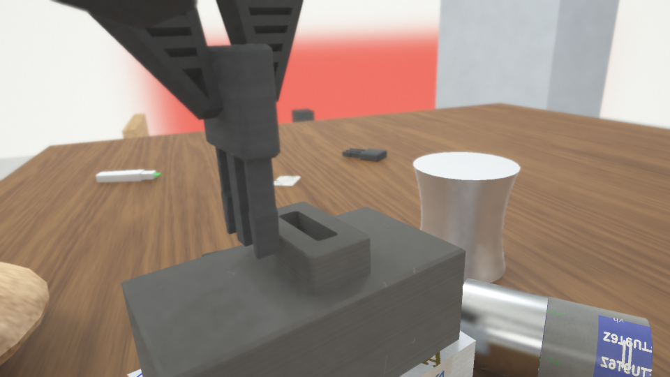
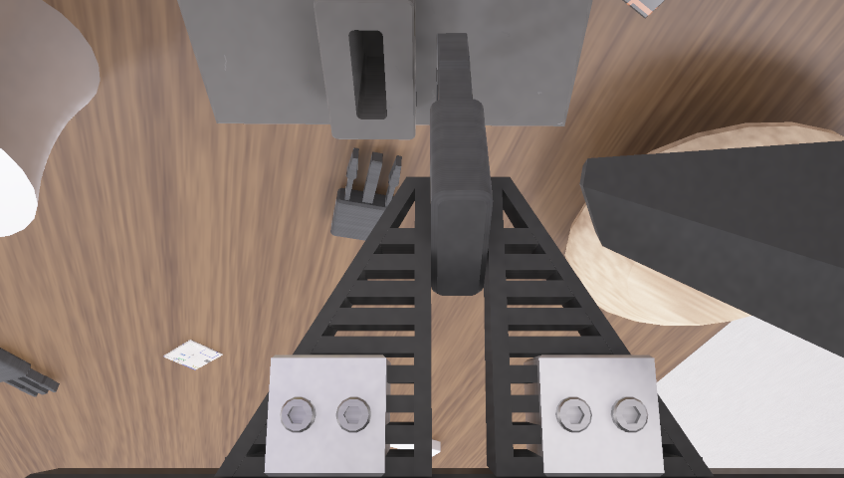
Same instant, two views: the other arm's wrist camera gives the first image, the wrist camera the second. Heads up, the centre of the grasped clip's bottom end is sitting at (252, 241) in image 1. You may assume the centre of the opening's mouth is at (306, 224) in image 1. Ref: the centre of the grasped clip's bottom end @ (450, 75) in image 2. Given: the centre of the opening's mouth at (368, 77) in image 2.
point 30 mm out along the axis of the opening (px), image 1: (299, 118)
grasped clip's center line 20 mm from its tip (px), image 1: (243, 166)
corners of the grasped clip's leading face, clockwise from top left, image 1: (226, 231), (247, 225), (280, 251), (258, 259)
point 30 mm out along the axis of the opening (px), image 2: (357, 178)
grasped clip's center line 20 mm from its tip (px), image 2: (454, 138)
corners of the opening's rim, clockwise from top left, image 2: (347, 30), (382, 30), (387, 119), (356, 119)
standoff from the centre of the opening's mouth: 0.7 mm
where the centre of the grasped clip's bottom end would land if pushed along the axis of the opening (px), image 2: (450, 73)
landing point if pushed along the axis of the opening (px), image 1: (252, 243)
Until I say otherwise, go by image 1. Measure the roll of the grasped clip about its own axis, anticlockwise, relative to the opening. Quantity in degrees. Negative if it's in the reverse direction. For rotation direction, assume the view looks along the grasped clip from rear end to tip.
1
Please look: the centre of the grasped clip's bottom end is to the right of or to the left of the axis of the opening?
left
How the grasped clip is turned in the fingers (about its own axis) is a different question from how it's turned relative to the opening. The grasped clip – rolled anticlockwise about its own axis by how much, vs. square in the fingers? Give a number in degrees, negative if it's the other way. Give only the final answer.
1
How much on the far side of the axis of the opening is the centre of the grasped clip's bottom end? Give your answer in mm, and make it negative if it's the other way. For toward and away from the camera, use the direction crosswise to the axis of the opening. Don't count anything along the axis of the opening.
-8.7
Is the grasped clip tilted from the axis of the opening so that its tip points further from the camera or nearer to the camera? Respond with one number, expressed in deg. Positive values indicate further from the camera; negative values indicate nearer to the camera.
1
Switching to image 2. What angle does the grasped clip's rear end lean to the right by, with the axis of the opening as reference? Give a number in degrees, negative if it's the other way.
1
